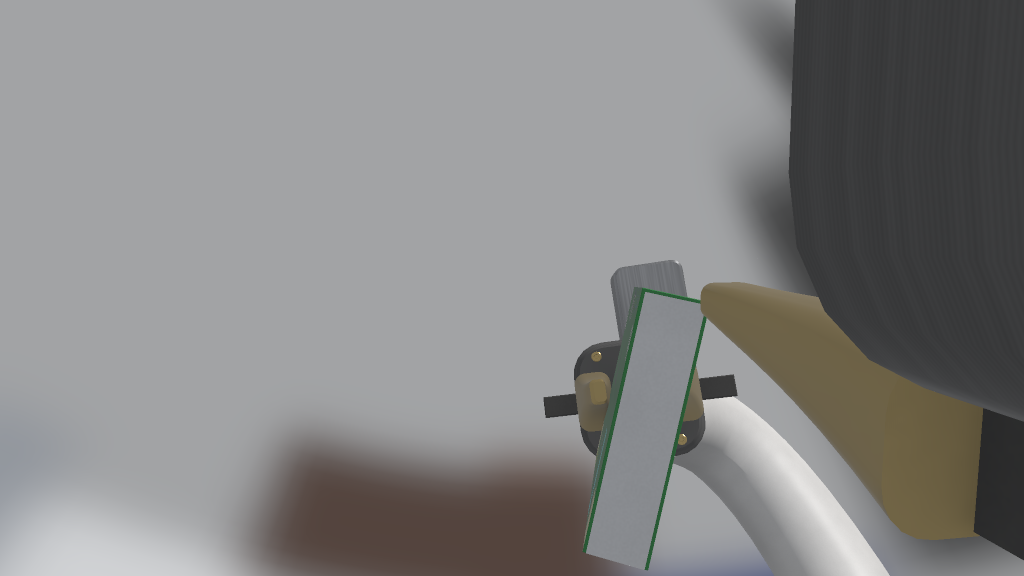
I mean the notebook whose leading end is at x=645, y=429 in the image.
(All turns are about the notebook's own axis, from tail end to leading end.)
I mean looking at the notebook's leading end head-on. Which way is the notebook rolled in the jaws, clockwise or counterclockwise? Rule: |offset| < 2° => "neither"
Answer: clockwise

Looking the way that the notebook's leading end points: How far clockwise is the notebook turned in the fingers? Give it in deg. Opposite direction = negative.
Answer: -21

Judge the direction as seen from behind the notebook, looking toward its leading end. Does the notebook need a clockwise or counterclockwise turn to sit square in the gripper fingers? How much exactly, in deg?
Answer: 21° clockwise

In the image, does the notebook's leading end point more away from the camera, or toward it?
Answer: toward

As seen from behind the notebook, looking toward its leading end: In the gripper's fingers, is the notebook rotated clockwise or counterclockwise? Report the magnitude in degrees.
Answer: 21° counterclockwise
